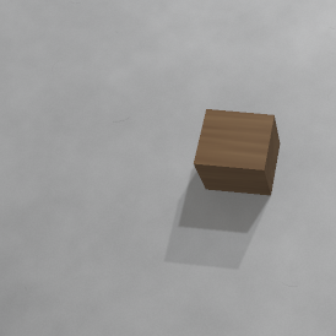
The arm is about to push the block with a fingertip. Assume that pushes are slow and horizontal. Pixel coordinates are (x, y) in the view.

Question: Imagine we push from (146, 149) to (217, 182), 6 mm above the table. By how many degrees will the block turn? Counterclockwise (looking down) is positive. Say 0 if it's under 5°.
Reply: 28
